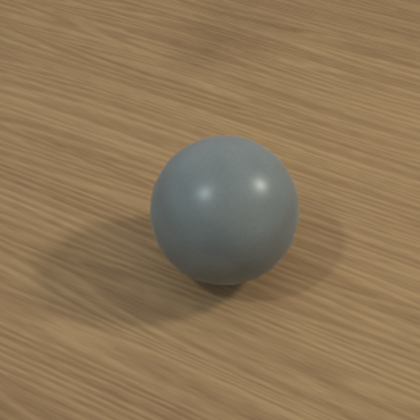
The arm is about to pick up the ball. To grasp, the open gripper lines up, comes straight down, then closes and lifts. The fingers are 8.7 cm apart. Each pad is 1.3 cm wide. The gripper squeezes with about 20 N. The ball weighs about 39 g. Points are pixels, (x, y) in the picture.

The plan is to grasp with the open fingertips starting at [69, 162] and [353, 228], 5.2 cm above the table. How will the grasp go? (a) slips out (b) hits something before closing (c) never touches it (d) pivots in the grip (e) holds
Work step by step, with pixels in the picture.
Way in: clear.
Between the pads: nothing. They close 0.7 cm short of it.
Answer: c
